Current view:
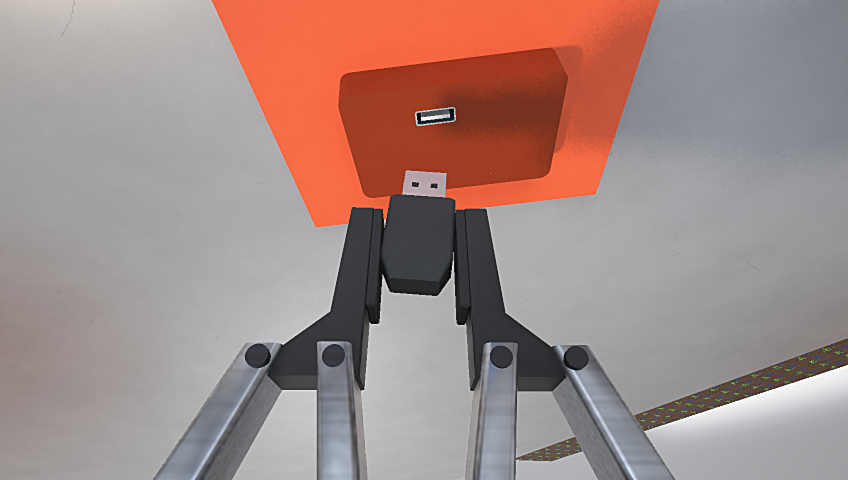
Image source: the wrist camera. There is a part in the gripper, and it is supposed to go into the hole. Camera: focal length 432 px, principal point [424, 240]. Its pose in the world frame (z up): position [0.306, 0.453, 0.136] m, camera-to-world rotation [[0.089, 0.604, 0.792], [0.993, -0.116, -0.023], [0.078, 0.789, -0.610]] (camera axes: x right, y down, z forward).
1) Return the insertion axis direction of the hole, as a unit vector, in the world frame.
[0.00, 0.00, -1.00]

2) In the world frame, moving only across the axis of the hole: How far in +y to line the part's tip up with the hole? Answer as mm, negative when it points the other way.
+5.4

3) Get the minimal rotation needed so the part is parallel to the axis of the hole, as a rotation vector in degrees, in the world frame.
[-9, 1, 0]

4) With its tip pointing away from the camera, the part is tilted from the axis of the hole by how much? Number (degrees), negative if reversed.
+1

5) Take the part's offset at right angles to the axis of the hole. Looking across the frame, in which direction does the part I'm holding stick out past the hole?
To the left.

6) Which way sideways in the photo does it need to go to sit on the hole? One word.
right

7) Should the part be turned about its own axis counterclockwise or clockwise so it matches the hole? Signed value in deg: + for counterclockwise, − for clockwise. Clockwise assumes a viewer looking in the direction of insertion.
+6

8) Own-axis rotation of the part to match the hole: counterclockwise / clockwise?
Counterclockwise

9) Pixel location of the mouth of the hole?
[435, 116]

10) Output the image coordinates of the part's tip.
[426, 176]

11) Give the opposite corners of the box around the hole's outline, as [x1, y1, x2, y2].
[416, 108, 454, 124]

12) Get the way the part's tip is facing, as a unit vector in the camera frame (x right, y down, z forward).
[0.08, -0.79, 0.61]

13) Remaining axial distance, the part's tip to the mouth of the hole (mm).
27.4 mm

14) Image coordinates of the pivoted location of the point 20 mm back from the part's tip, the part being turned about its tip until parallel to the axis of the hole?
[432, 229]

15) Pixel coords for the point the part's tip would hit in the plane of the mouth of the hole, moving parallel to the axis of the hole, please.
[419, 118]
